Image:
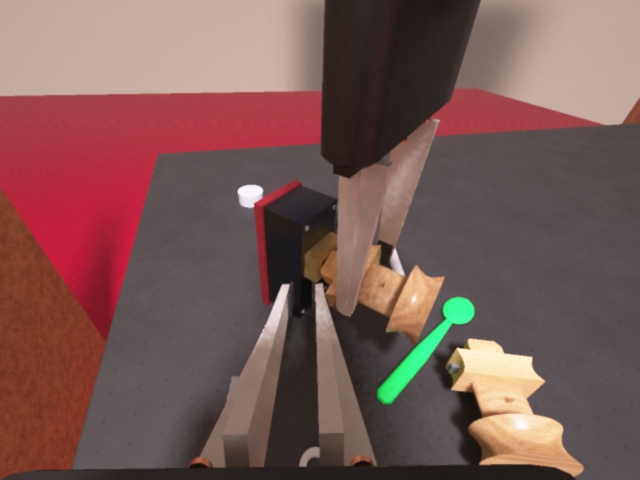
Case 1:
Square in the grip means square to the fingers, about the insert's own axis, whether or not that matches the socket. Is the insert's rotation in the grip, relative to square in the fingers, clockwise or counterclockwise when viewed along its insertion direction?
Counterclockwise
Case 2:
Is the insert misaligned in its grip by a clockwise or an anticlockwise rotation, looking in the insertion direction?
Anticlockwise
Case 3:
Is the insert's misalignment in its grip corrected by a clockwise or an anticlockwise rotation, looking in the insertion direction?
Clockwise
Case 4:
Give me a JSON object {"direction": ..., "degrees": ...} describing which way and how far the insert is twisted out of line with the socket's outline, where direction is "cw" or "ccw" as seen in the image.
{"direction": "ccw", "degrees": 23}
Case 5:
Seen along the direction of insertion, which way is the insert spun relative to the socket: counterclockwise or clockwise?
It's spun counterclockwise.
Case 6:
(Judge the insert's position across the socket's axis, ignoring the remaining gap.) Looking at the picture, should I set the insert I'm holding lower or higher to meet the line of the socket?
higher
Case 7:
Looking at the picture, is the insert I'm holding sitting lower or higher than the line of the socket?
lower
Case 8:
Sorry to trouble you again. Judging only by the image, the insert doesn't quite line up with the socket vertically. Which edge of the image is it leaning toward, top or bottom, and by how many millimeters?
Bottom, 4.1 mm
